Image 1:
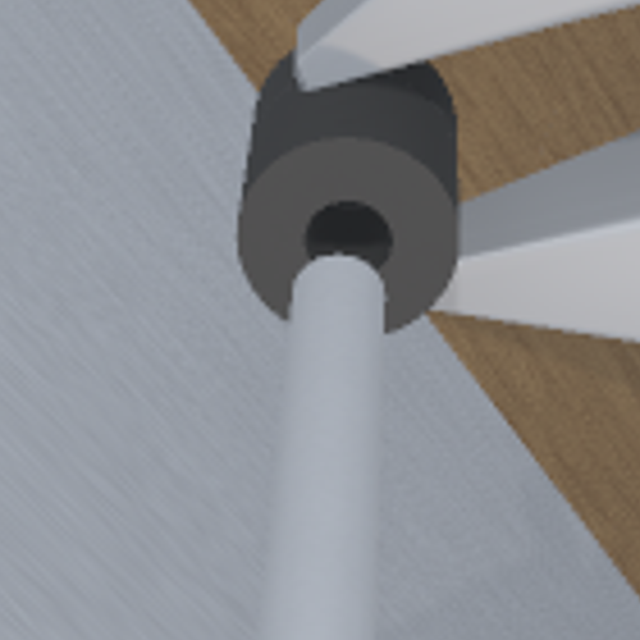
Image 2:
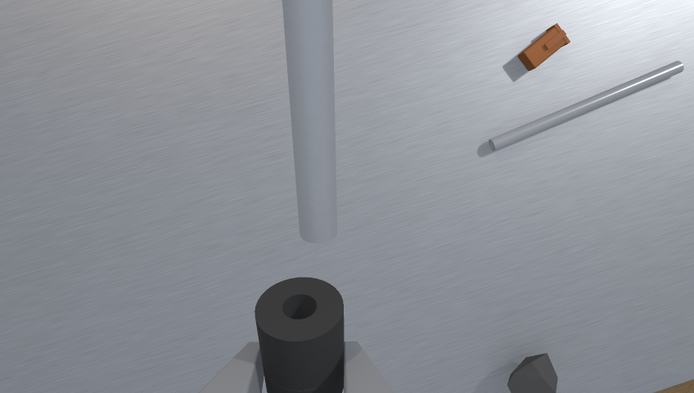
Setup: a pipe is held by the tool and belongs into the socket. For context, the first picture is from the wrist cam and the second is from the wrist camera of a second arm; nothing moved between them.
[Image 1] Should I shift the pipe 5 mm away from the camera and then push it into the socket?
Yes. It's already straight, so go ahead.
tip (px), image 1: (338,296)
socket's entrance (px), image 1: (348,241)
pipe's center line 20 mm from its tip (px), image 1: (330,432)
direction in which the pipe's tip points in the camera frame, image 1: [-0.02, -0.51, 0.86]
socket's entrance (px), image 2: (299,306)
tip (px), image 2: (318,232)
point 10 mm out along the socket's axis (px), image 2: (296,269)
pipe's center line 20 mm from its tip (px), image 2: (313,129)
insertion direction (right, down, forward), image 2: [0.01, 0.86, 0.50]
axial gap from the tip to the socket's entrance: 20 mm
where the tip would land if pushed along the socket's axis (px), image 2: (322,311)
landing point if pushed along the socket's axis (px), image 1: (346,184)
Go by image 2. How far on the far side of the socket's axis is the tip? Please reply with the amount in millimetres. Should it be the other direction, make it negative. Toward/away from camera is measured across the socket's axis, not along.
-2
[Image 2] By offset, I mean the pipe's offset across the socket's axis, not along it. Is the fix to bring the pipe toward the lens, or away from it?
Away from the lens, 2 mm.
